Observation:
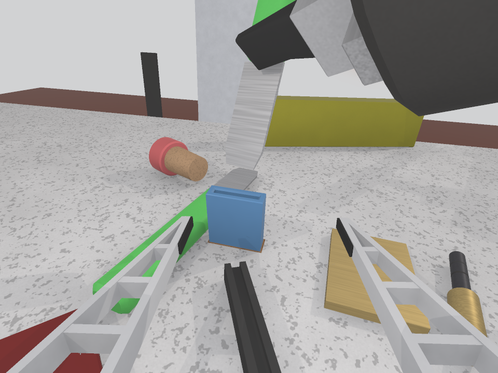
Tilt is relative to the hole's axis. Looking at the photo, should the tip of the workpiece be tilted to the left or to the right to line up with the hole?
To the right.
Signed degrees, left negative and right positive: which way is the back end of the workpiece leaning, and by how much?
+13°
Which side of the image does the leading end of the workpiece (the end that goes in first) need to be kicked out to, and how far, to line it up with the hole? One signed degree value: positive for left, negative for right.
-13°
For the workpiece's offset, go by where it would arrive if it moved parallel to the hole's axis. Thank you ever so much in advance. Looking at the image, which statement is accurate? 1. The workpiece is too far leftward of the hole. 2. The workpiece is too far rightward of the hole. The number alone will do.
2
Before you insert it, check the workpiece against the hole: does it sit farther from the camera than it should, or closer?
Farther
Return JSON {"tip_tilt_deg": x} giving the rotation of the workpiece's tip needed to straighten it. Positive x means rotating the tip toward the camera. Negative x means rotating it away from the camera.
{"tip_tilt_deg": -29}
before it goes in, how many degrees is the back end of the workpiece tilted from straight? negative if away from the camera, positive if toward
-29°
